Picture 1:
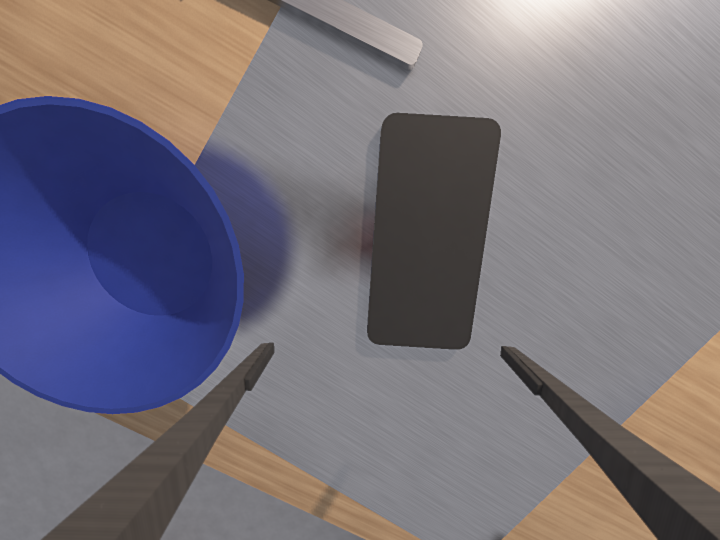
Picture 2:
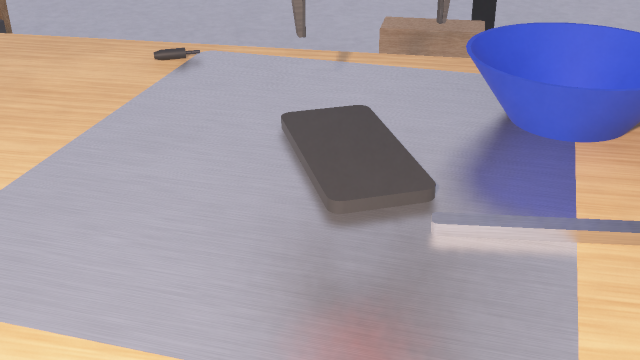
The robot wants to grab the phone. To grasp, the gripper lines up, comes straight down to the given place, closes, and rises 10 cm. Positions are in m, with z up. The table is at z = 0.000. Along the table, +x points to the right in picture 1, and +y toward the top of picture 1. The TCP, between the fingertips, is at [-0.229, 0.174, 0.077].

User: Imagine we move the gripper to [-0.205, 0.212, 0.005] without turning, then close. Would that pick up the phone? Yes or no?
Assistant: Yes

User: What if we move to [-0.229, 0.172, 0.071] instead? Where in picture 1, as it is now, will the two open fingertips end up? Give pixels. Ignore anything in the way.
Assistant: [278, 346] and [494, 349]

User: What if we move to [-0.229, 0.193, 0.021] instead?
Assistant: [299, 277] and [463, 279]

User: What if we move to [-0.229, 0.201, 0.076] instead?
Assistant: [271, 288] and [505, 291]

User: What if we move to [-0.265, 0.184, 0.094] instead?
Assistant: [168, 344] and [426, 348]

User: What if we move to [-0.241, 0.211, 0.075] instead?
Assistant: [242, 267] and [476, 269]

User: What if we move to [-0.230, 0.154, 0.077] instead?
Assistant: [273, 387] and [492, 391]

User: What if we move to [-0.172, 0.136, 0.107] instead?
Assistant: [408, 480] and [680, 486]

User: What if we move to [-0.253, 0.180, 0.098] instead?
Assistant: [192, 358] and [458, 363]
